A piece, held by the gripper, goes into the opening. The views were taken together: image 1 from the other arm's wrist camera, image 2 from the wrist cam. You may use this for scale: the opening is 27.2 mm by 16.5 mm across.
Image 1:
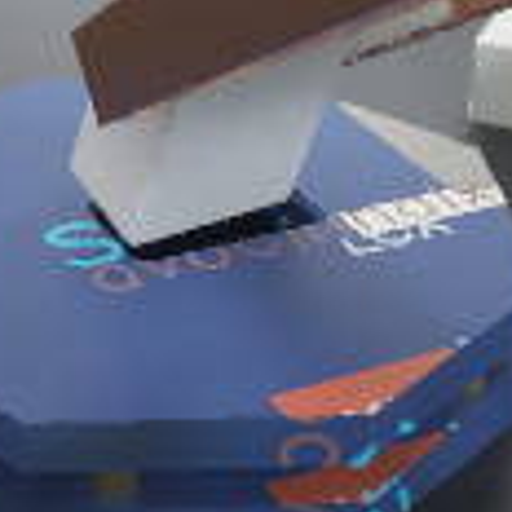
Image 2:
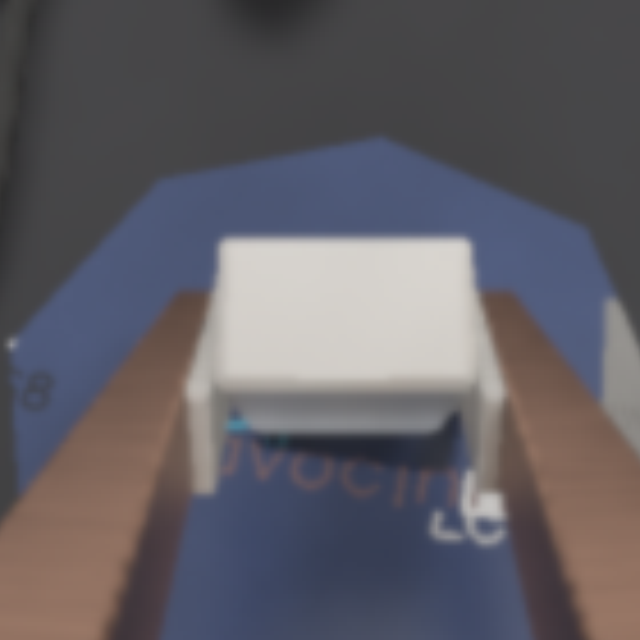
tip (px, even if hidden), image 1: (179, 187)
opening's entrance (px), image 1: (206, 211)
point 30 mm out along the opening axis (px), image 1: (211, 5)
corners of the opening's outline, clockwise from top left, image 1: (90, 204), (264, 167), (322, 217), (141, 259)
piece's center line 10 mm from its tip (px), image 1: (197, 133)
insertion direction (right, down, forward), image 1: [-0.02, 0.90, 0.44]
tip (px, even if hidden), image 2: (345, 376)
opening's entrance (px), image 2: (362, 404)
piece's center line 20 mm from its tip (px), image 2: (345, 352)
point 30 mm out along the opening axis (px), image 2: (356, 292)
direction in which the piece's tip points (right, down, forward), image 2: [-0.02, 0.40, 0.92]
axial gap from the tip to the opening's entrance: 3.0 mm
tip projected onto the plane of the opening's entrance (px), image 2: (346, 385)
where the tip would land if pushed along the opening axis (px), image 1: (178, 206)
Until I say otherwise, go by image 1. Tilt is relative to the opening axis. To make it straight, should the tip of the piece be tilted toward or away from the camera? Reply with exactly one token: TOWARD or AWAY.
TOWARD
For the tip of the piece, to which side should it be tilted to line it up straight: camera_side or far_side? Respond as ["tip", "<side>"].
["tip", "camera_side"]
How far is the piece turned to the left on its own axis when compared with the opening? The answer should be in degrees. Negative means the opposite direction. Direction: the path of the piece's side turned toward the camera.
-9.5
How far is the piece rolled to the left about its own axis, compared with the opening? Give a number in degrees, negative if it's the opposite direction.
-9.5
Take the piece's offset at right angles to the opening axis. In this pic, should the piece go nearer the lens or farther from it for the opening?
Nearer
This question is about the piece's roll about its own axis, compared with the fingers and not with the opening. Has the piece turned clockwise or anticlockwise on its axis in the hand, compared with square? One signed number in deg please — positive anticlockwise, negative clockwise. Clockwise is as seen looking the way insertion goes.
0.0
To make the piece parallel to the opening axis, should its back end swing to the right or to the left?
left
